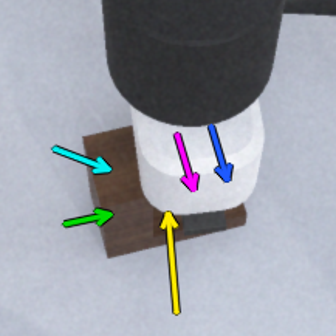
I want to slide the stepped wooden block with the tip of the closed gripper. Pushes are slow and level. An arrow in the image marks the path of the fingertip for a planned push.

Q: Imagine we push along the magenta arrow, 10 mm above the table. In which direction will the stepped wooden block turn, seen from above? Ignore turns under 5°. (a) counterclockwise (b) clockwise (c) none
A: b
